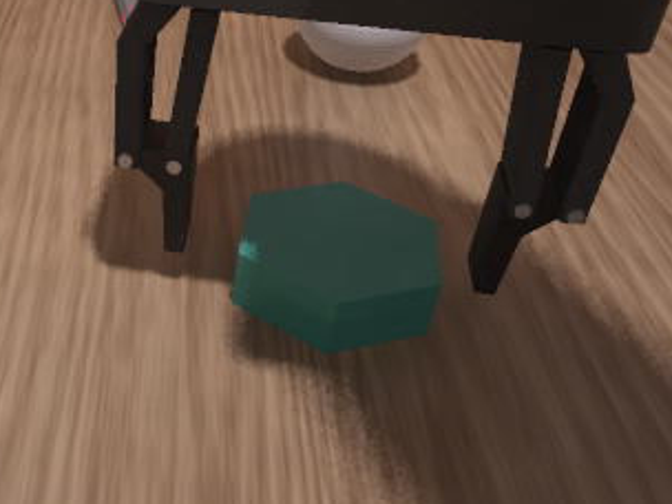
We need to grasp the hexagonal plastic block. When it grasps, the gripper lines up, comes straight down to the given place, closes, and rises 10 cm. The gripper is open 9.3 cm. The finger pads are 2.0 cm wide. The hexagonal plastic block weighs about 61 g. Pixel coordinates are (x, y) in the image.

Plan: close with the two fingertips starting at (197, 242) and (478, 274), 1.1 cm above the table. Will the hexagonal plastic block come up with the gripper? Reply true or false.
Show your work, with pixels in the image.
Way in: clear.
The fingers overlap it by 0.9 cm from their tips.
Width at the pads: 6.3 cm
Once gripped, the pads press on it head-on.
Weight: about 61 g
Center of mass: (335, 261), 0.1 cm horizontally from the middle of where it's gripped
The pads can hold that.
Answer: true
